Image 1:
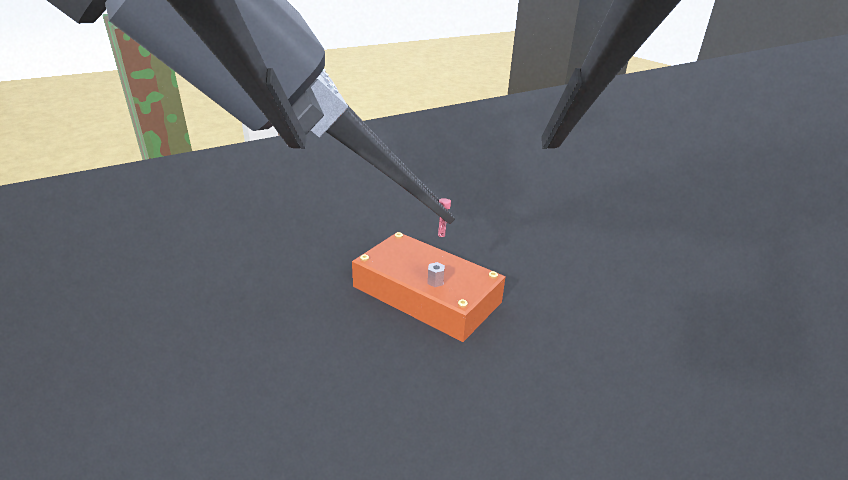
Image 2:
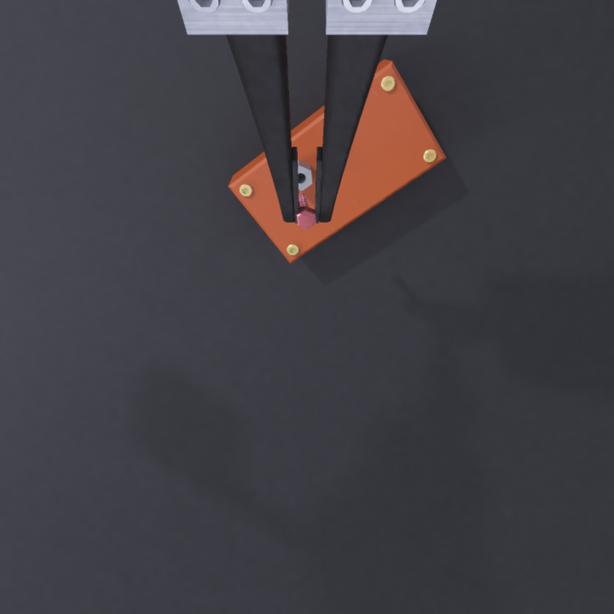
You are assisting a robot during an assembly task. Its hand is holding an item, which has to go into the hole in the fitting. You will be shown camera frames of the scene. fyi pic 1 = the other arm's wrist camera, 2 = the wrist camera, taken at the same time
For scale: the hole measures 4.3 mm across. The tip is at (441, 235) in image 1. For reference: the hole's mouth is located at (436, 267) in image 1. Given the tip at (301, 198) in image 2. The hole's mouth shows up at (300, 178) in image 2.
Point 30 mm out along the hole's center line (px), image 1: (438, 221)
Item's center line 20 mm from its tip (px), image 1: (444, 201)
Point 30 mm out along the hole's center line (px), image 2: (301, 199)
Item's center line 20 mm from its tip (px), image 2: (306, 219)
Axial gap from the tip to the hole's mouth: 21 mm
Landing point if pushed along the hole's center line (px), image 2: (300, 183)
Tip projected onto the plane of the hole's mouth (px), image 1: (439, 266)
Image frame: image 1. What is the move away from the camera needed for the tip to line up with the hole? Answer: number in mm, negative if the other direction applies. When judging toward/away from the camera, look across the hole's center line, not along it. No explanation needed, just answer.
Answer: -1
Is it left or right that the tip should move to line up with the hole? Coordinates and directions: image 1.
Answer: Left
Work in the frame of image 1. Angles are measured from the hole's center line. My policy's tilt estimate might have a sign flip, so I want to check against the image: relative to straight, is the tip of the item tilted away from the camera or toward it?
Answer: The tip is tilted toward the camera.
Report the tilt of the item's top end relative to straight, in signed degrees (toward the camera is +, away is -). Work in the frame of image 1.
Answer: -6°
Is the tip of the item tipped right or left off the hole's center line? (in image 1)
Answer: Left
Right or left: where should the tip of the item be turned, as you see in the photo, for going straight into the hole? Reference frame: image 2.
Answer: right
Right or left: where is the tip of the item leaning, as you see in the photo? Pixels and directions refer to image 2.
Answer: left
